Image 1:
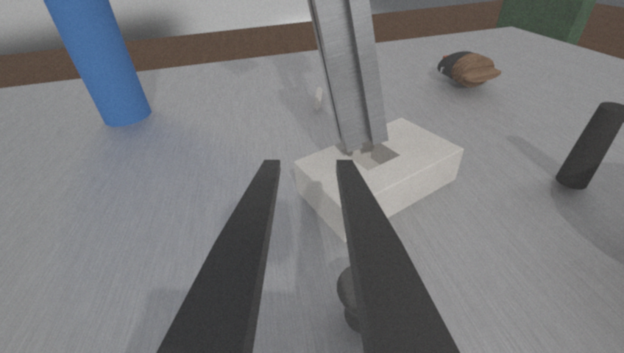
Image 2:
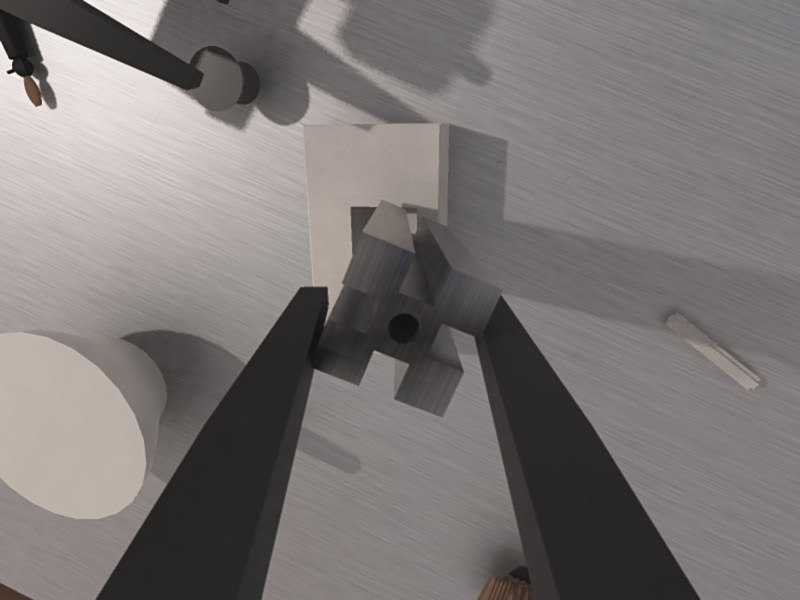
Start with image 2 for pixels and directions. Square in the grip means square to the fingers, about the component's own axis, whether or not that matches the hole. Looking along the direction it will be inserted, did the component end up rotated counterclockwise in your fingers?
No
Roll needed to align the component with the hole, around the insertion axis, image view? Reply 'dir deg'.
ccw 22
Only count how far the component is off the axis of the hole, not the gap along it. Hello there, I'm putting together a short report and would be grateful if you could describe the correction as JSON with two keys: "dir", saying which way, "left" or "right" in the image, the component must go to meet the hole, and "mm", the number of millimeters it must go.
{"dir": "left", "mm": 9.5}
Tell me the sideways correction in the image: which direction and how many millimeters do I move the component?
Left, 9.5 mm
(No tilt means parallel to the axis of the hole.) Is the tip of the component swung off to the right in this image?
No.
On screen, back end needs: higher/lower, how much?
Lower, 5°
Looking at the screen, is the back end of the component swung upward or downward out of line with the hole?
upward
